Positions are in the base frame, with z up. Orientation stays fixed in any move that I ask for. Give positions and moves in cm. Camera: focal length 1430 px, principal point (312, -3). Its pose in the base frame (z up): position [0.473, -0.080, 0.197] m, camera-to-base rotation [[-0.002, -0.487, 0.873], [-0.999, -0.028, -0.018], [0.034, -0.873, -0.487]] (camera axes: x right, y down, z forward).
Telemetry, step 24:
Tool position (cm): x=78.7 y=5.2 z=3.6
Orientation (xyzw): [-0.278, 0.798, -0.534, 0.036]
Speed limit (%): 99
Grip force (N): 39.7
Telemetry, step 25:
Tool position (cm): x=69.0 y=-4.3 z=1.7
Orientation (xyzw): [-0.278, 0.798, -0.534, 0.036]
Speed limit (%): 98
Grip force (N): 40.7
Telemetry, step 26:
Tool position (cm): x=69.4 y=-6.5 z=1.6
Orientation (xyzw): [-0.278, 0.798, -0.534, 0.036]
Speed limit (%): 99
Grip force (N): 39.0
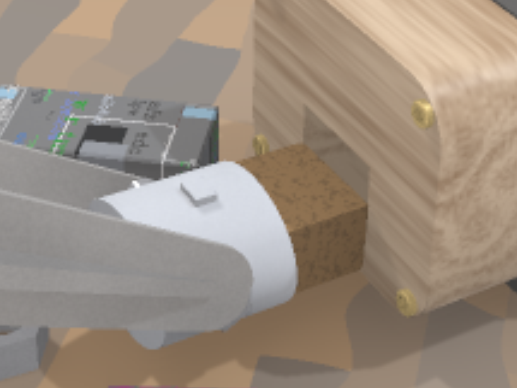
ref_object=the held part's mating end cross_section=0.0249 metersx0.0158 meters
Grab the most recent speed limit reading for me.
99%
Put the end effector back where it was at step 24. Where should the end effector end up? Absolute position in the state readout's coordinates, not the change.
x=78.7 y=5.2 z=3.6
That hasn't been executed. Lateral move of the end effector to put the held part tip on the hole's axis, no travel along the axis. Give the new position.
x=69.6 y=-6.4 z=2.4
